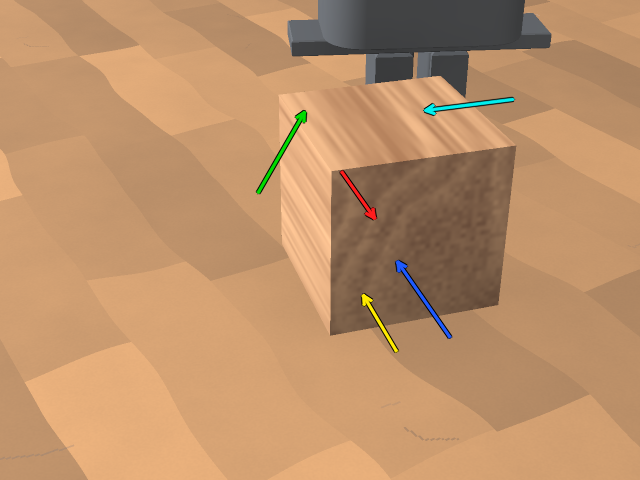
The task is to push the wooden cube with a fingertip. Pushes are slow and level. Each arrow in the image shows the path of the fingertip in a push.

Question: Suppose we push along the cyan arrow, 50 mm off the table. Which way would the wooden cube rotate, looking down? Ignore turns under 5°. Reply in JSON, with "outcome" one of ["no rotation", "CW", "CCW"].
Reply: {"outcome": "CCW"}
